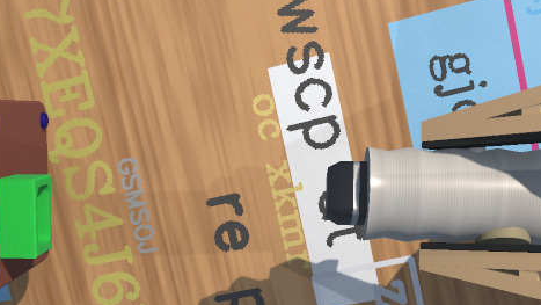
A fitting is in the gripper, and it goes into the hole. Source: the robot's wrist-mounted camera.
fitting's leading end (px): (326,192)
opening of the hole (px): (43,215)
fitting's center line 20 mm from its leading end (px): (419,195)
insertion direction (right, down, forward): [-0.97, -0.02, 0.23]
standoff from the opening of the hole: 67.7 mm
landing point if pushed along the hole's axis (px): (42,191)
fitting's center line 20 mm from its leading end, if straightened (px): (419,193)

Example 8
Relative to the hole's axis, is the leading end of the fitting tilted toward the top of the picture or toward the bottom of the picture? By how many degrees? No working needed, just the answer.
up, 1°

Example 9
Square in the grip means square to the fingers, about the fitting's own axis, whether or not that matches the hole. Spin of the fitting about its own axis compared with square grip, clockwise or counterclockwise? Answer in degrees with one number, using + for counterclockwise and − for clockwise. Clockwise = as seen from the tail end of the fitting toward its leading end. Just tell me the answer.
-19

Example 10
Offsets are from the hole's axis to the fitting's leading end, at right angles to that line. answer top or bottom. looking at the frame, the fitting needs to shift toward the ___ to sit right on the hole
bottom

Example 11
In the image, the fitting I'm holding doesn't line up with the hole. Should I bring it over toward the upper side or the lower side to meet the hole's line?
lower

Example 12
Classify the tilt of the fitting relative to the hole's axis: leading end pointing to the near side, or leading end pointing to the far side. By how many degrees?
far side, 1°

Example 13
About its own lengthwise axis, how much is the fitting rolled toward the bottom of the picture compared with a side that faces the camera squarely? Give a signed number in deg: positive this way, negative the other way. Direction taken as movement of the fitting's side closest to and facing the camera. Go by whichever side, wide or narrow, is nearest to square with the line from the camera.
-21

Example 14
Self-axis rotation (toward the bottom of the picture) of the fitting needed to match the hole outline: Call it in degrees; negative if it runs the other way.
27
